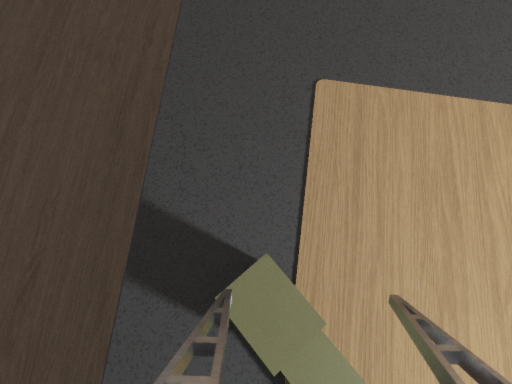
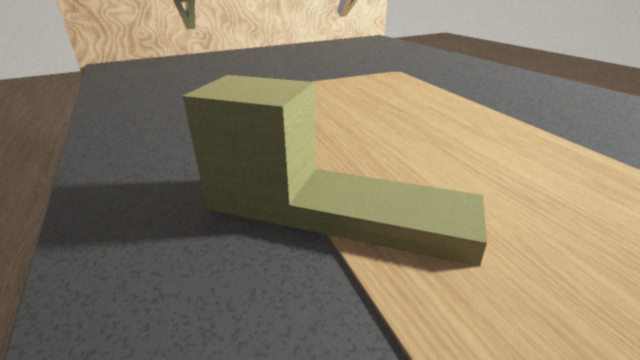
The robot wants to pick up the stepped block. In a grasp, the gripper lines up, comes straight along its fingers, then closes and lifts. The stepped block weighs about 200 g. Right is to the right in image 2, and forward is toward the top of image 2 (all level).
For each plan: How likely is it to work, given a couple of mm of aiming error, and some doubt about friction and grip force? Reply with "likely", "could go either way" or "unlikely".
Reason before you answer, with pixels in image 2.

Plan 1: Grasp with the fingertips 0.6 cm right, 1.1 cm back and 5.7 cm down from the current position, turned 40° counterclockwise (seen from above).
Open fingertips: [254, 157] and [315, 105]
Their height above the table: 4.5 cm
Way in: clear.
The fingers overlap it by 2.8 cm from their tips.
Width at the pads: 4.2 cm
Once gripped, the pads press on it head-on.
Weight: about 200 g
Center of mass: [292, 165]
The pads can hold that.
Answer: likely
